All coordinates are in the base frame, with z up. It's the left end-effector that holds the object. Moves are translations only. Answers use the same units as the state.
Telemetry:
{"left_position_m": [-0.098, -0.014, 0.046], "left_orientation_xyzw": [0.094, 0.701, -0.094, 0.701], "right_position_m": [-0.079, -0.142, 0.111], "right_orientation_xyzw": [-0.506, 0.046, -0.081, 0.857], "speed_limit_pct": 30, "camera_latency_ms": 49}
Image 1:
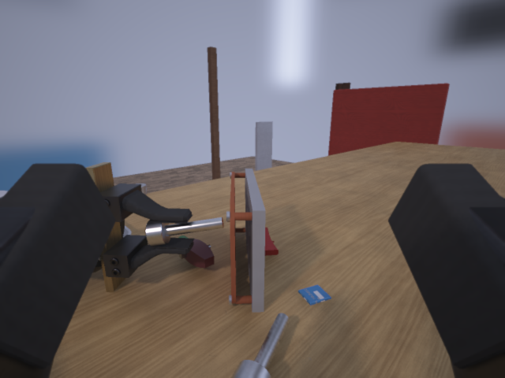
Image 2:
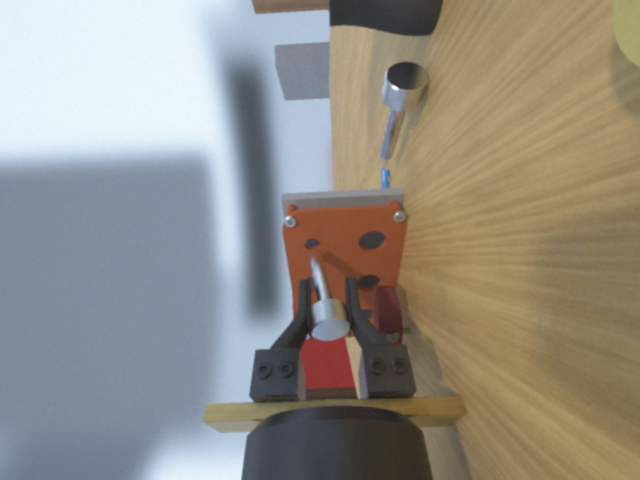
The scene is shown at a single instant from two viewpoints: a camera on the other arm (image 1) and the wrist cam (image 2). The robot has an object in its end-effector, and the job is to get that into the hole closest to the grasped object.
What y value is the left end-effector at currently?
-0.014
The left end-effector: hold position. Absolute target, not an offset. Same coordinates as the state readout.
[-0.098, -0.014, 0.046]
